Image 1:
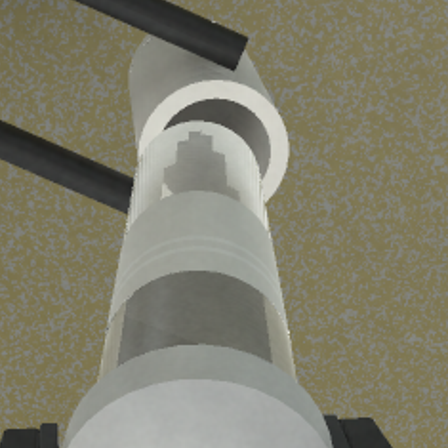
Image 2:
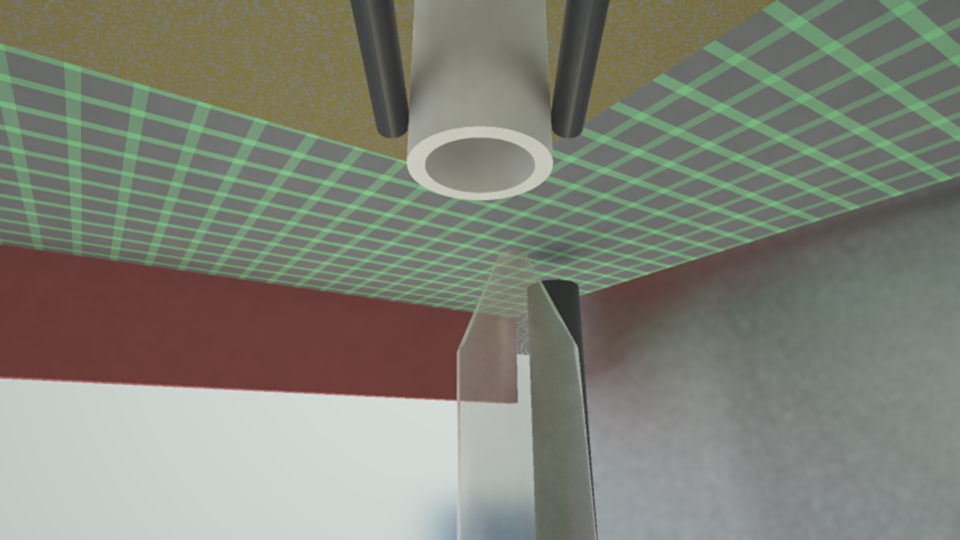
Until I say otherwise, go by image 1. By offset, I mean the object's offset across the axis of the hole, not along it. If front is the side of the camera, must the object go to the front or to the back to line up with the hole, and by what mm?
To the back, 9.9 mm.

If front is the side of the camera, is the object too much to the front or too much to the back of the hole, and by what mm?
Too much to the front, 9.9 mm.

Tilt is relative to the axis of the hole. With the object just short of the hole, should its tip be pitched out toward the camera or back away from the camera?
Out toward the camera

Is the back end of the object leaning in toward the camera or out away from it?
toward

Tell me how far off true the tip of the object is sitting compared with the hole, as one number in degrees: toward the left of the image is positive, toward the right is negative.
-4.1°

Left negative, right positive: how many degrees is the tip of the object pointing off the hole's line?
4.1°

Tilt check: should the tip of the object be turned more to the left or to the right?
left

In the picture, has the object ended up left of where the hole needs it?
Yes

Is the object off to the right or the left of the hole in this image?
The left
